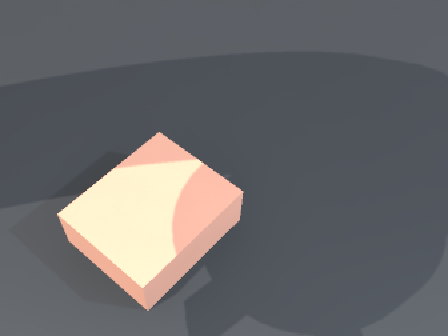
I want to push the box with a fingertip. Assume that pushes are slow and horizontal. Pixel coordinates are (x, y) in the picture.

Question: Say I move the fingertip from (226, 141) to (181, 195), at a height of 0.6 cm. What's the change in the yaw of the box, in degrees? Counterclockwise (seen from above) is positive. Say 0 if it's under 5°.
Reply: 0
